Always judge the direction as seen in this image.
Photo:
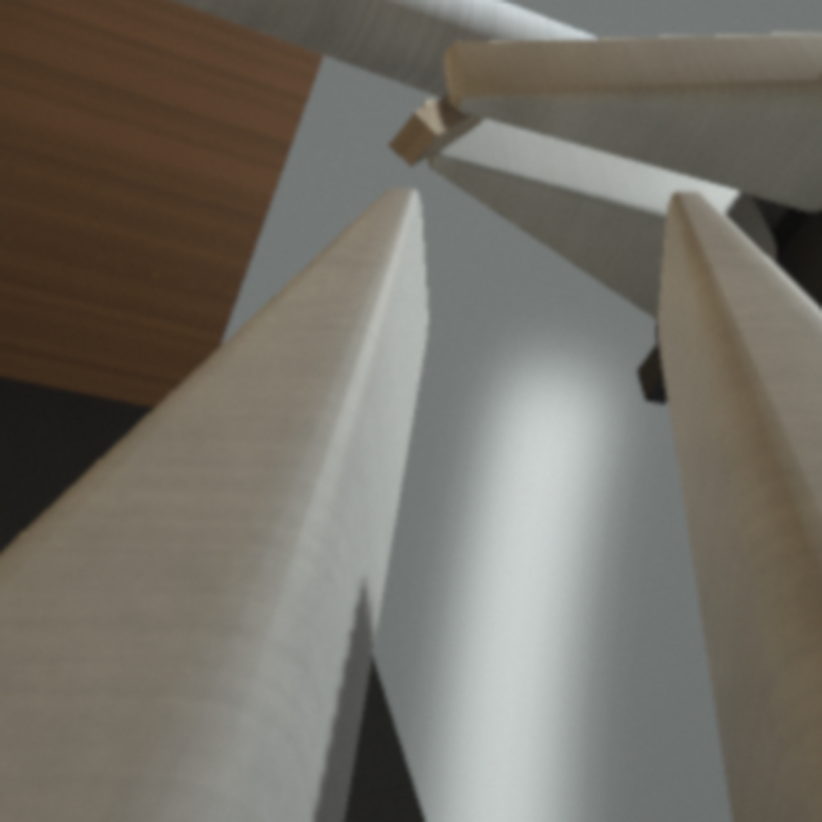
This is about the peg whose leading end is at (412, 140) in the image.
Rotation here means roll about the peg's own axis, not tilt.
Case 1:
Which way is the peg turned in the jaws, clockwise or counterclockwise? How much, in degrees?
clockwise, 11.2°
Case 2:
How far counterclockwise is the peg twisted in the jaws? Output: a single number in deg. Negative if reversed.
-11.2
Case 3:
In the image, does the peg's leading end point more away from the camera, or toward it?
toward
